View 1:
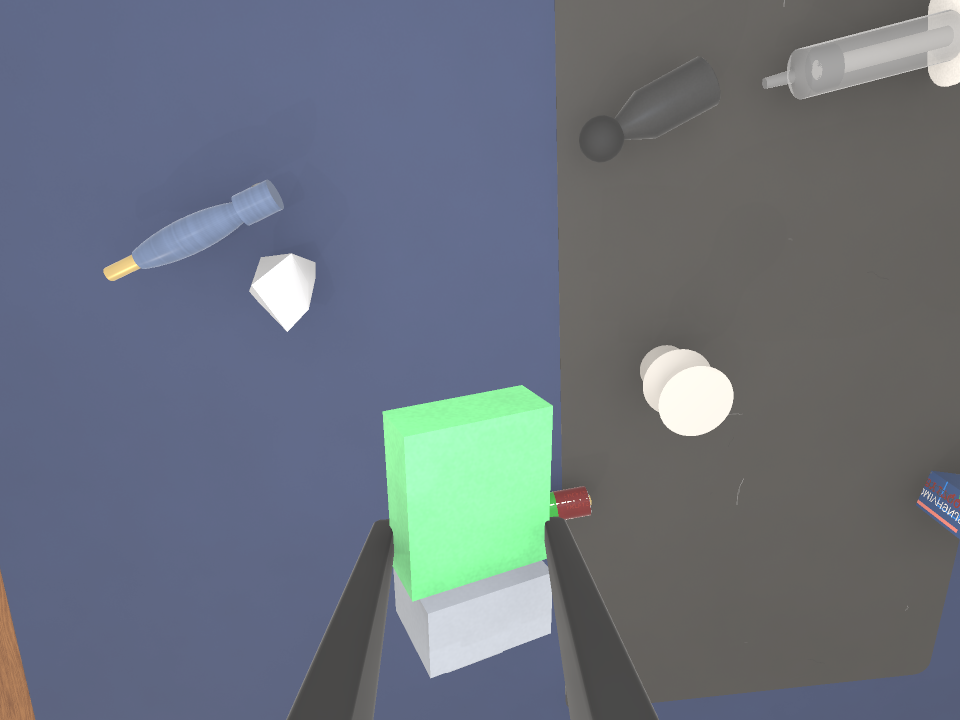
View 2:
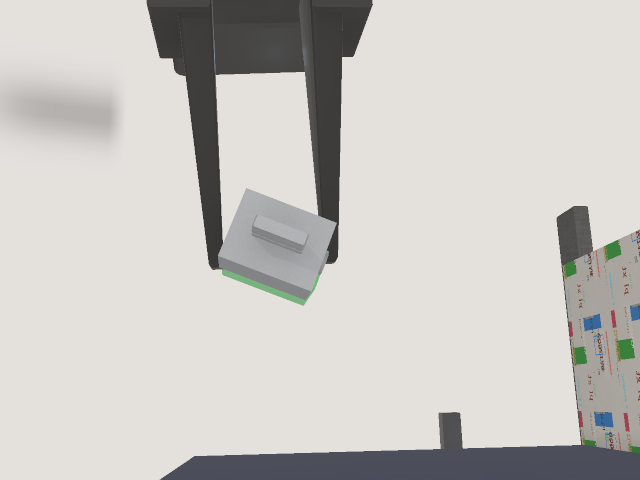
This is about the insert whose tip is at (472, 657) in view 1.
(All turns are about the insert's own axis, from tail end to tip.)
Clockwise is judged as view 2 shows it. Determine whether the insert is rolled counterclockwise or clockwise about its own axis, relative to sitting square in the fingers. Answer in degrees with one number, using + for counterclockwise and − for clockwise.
-24
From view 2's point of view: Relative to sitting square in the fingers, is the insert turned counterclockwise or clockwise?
Clockwise
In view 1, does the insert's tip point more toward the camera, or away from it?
Away
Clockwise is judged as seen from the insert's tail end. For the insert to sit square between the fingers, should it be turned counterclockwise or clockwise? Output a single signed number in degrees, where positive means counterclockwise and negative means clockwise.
-24
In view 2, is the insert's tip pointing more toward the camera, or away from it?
Toward
